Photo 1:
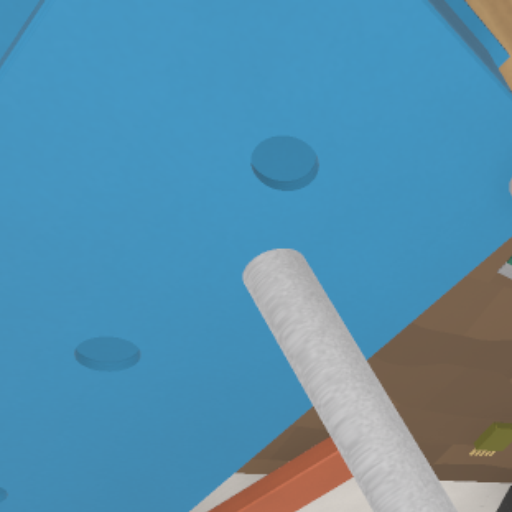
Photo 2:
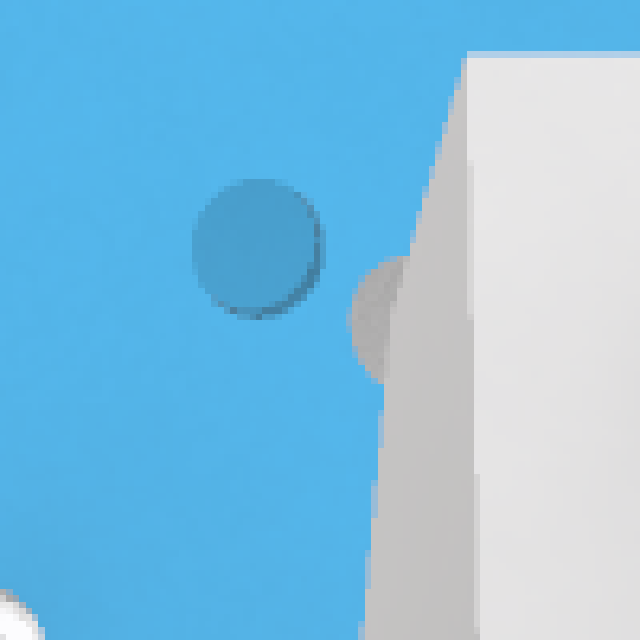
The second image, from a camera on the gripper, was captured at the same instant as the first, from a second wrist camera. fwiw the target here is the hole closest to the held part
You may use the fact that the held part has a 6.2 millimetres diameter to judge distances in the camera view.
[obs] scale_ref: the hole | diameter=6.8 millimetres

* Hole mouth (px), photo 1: [285, 164]
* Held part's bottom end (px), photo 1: [275, 271]
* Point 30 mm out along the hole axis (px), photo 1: [347, 381]
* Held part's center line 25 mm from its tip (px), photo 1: [396, 479]
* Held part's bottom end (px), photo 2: [416, 325]
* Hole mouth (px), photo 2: [258, 248]
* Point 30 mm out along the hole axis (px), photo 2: [437, 420]
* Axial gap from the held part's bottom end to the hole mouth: 13.6 mm
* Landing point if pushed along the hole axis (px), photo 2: [337, 256]
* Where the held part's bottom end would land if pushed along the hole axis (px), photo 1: [253, 183]
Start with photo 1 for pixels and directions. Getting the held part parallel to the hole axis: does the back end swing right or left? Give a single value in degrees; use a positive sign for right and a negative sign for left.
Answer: -13
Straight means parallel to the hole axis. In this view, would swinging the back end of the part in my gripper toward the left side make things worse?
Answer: No
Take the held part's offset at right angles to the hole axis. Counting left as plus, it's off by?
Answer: 3.6 mm
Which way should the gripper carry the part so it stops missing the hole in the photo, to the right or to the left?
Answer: It should carry it to the right.
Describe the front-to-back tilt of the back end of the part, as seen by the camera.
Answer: Leaning away from the camera
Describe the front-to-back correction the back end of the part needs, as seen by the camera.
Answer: Leaning toward the camera
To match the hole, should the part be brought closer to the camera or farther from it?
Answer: Closer
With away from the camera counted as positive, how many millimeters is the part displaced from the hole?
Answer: 1.9 mm
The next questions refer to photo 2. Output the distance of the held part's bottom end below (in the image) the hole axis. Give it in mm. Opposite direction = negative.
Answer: 0.5
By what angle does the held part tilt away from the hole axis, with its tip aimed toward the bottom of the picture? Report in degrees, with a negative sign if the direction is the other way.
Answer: 14
